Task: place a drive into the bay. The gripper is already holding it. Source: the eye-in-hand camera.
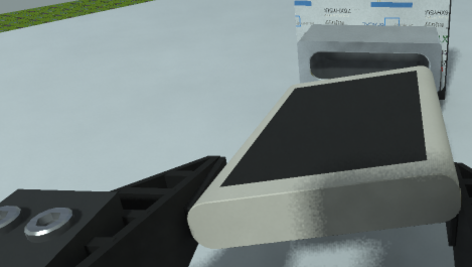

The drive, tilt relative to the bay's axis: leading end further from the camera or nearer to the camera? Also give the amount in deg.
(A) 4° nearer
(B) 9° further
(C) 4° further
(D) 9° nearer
C
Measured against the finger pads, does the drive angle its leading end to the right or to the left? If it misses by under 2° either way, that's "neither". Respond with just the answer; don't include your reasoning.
neither
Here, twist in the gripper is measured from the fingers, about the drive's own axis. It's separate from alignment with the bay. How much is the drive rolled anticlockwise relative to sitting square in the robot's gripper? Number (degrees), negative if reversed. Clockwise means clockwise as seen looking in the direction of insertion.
10
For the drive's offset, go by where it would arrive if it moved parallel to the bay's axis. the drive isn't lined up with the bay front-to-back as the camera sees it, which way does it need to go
back, away from the camera
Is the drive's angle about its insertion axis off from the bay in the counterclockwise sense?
Yes.
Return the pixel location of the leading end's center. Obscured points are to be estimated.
(359, 89)
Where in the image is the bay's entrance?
(369, 66)
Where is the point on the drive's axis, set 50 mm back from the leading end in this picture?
(337, 161)
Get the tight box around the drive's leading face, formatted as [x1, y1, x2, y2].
[286, 66, 433, 111]
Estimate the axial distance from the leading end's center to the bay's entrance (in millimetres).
43.9 mm
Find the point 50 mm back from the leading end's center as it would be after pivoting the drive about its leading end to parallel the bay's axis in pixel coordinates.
(338, 175)
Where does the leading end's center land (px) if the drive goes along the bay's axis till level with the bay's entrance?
(369, 49)
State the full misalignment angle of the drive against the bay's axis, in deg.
4°
